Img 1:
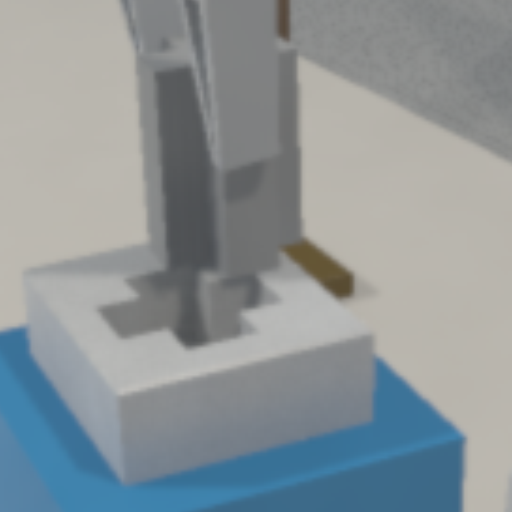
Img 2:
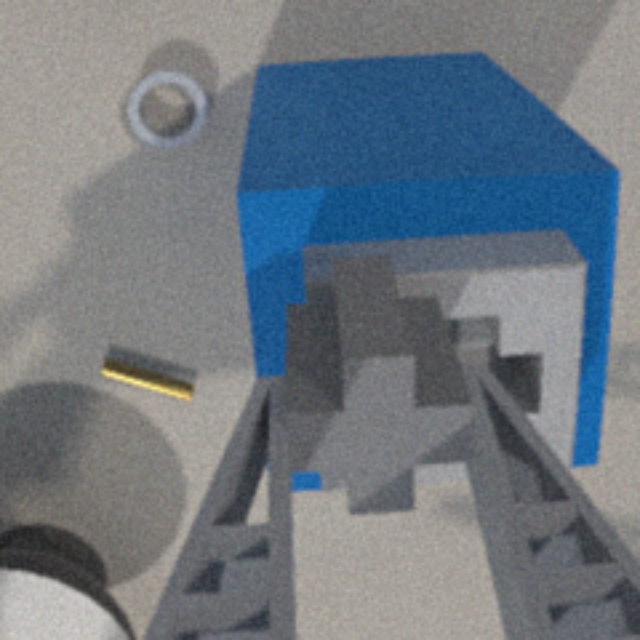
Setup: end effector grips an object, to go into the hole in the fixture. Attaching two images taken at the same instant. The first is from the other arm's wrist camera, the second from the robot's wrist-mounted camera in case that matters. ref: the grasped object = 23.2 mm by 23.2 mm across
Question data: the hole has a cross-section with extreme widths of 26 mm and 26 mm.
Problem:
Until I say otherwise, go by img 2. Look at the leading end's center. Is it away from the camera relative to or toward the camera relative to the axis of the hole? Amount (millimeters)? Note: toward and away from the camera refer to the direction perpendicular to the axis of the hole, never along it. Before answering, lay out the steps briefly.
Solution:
Img 2: leading end at (362, 325), hole at (464, 389)
Img 1: leading end at (225, 245), hole at (188, 304)
Let g be the gap along the axis, d the offset away from img 2's camera, and s the offset to the right in img 2
s ≈ -13.1 mm
In img 2 it looks -14.4 mm out along the axis: 0.52 g + 0.85 d + 0.07 s = -14.4
In img 1 it looks 9.1 mm out along the axis: 0.89 g - 0.24 d - 0.38 s = 9.1
Solving: g = 0.3 mm, d = -16.0 mm
Answer: Toward, 16.0 mm

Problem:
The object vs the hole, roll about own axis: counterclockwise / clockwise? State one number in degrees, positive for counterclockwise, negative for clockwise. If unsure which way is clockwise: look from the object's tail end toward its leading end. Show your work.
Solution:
Across its leading end, its midline runs from (288, 329) to (436, 321)
Matched to the hole, that would run from (288, 331) to (436, 320)
So it's rolled about 1° clockwise
Answer: -1

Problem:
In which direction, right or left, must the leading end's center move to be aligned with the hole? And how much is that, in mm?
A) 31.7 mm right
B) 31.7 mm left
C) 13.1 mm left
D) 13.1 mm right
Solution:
D
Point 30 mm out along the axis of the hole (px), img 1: (178, 117)
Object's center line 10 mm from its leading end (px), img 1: (223, 188)
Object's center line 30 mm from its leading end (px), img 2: (378, 428)
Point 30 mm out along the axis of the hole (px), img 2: (500, 498)
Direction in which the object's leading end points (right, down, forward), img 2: [-0.04, -0.46, 0.89]
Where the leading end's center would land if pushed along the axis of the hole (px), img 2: (362, 325)
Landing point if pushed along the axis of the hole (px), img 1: (225, 247)
